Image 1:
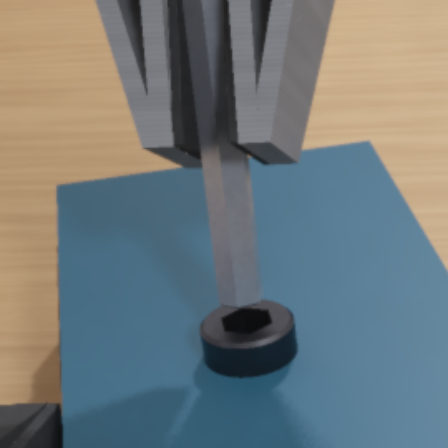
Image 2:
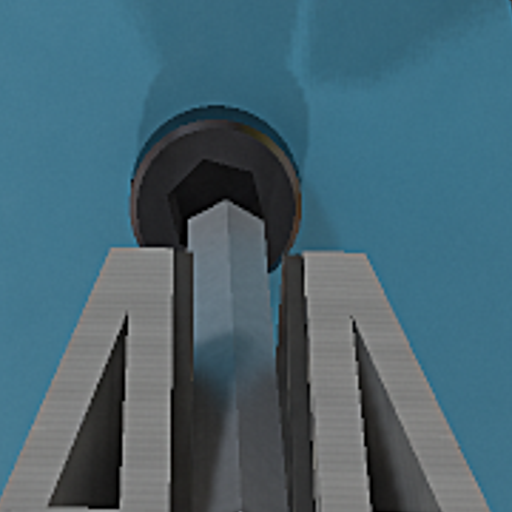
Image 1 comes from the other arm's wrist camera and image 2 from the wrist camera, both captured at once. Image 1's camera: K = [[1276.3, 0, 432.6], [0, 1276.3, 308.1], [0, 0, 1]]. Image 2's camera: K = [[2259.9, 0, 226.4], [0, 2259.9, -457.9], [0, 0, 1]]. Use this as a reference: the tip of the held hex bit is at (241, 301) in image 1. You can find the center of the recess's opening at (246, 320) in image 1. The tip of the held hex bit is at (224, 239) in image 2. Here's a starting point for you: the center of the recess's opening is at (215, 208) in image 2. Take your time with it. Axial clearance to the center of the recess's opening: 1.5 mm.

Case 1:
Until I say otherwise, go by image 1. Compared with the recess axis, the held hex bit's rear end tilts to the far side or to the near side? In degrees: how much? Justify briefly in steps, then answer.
If it were straight, the held hex bit would be seen about 61° from end-on
It's seen about 71° from end-on
Its rear end leans 71 - 61 = 10° to the far side, so its tip points to the near side
Final answer: far side, 10°
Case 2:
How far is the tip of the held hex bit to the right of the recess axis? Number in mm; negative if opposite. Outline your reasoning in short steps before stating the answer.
Tip at (241, 301), recess at (246, 320)
Gap along the axis ≈ 1.5 mm
Pushed straight in, it lands at (243, 314)
Its miss has a component of 2.4 px left
Scale that way ≈ 9.8 px/mm
Offset = 2.4 / 9.8 = 0.2 mm
Final answer: -0.2
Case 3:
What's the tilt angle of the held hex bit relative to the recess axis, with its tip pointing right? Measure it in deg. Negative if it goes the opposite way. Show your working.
Tip at (241, 301)
30 mm back along its center line: (207, 5)
If it were straight, that would be at (202, 16)
The difference has a component of 6.5 px right
At about 10.87 px/mm, that's 6.5 / 10.87 = 0.6 mm
Its rear end leans asin(0.6 / 30) = 1° that way, so its tip points left
Final answer: -1
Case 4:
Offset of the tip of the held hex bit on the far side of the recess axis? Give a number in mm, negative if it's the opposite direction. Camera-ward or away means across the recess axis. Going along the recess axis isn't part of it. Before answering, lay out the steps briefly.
Image 1: tip at (241, 301), recess at (246, 320)
Image 2: tip at (224, 239), recess at (215, 208)
Let g be the gap along the axis, d the offset away from image 1's camera, and s the offset to the right in image 1
s ≈ -0.2 mm
In image 1 it looks 2.0 mm out along the axis: 0.87 g + 0.5 d = 2.0
In image 2 it looks 1.6 mm out along the axis: 0.25 g + 0.96 d + 0.16 s = 1.6
Solving: g = 1.6 mm, d = 1.3 mm
Final answer: 1.3
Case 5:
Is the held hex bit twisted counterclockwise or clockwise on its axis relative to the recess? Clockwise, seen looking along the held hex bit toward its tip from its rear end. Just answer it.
clockwise
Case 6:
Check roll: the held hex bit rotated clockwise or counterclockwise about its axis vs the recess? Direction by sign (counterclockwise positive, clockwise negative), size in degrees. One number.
-16
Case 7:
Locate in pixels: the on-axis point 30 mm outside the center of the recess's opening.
(208, 36)
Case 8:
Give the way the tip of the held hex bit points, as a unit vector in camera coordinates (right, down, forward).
[0.06, 0.94, 0.35]
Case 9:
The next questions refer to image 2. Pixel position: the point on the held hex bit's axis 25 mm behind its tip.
(235, 483)
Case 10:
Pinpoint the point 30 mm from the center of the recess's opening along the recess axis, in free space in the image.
(219, 388)
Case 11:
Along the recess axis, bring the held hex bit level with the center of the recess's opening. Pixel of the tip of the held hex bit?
(224, 231)
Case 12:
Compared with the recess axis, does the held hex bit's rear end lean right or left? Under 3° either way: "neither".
neither
